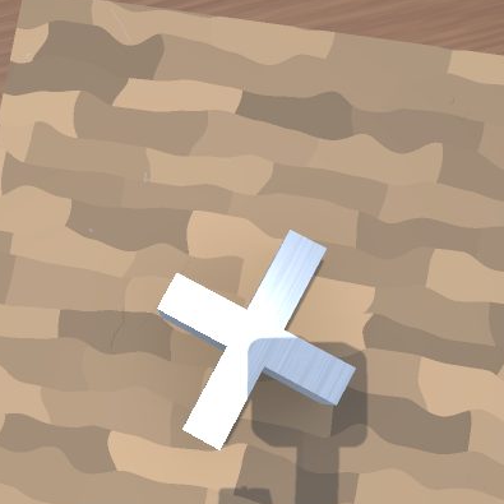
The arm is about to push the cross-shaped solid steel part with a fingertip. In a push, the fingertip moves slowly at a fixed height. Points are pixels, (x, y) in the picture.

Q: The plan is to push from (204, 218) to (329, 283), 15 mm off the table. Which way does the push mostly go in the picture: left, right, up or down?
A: right

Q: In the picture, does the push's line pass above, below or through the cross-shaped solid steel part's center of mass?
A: Above it

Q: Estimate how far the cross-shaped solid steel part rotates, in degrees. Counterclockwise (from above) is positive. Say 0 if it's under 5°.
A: -28
